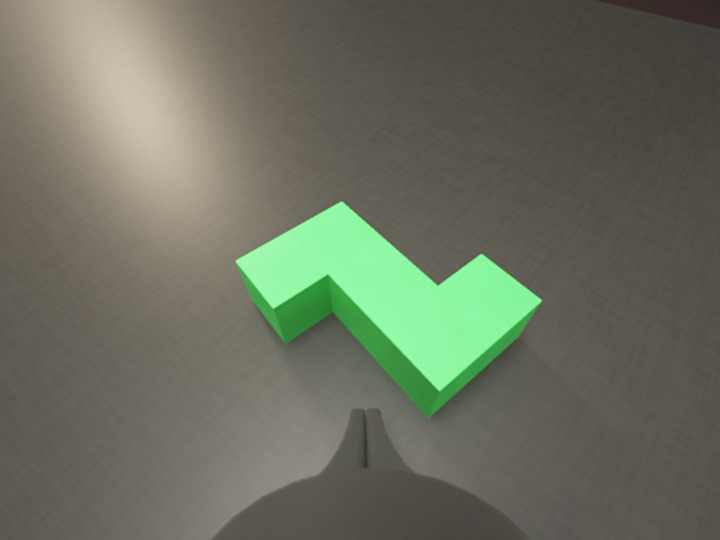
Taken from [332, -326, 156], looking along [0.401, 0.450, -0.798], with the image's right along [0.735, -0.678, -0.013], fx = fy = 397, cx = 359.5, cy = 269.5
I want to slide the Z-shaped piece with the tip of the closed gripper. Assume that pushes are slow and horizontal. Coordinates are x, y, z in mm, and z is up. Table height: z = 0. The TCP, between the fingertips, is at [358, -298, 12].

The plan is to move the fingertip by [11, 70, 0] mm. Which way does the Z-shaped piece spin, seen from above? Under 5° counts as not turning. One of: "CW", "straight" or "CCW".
CW

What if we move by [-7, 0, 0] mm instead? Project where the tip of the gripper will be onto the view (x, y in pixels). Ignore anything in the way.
[351, 443]

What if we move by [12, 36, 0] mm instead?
[326, 339]

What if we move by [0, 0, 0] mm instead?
[365, 430]

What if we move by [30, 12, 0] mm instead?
[400, 353]
